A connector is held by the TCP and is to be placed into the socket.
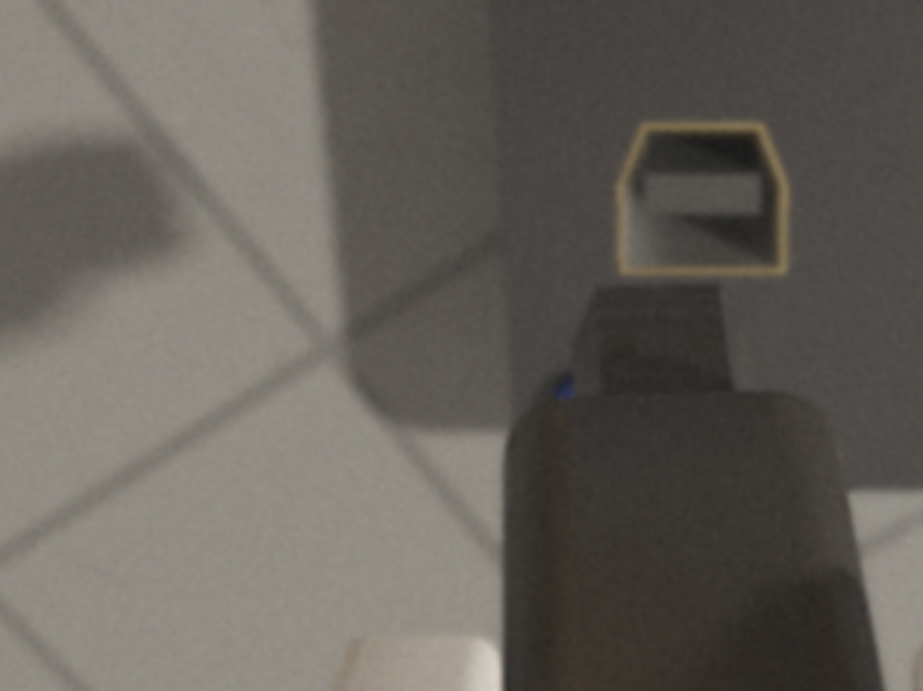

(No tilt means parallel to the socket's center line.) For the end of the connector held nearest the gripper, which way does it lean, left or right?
right
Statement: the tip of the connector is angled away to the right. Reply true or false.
false
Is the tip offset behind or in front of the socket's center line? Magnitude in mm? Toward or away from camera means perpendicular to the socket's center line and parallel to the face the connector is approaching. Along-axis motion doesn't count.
3 mm in front
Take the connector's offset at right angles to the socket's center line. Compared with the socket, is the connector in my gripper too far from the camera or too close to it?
It's too close to the camera.
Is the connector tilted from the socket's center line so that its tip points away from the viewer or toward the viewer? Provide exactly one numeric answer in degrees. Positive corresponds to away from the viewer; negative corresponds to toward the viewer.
-3
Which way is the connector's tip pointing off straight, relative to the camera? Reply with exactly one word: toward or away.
toward
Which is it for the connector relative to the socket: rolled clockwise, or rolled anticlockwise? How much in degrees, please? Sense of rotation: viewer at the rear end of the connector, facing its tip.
0 deg
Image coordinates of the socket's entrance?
[702, 200]
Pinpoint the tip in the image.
[657, 353]
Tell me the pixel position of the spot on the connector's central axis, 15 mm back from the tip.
[674, 534]
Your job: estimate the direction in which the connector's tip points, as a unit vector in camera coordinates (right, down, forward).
[-0.06, -0.67, 0.74]
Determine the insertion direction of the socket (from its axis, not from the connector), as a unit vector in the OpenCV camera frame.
[0.00, -0.63, 0.78]
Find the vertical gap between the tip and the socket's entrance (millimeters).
25
